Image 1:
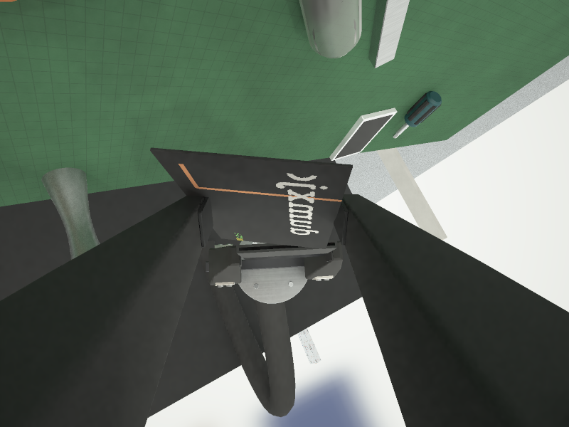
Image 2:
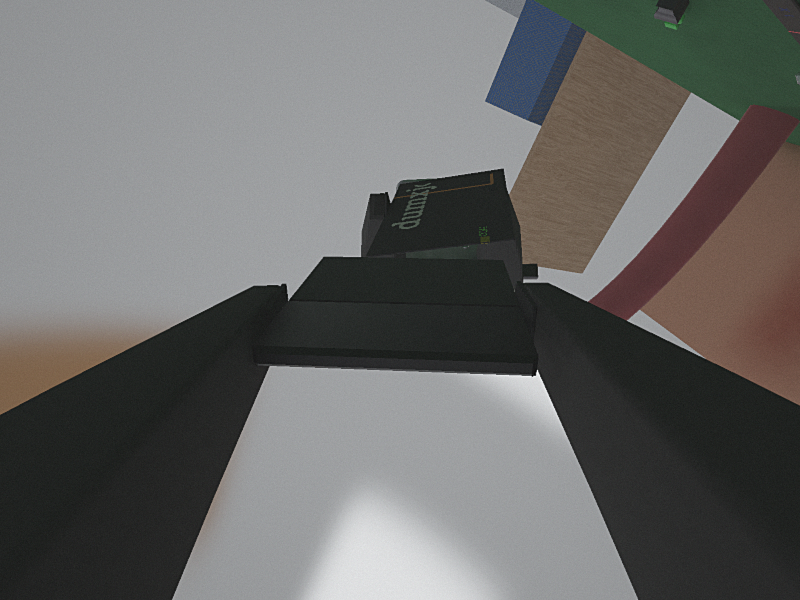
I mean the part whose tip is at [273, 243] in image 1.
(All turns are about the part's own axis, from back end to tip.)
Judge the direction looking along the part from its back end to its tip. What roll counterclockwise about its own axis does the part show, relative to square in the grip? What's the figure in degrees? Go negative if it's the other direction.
-8
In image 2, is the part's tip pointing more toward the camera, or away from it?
toward
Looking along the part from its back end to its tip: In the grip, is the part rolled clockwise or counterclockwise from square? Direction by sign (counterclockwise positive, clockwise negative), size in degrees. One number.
-8
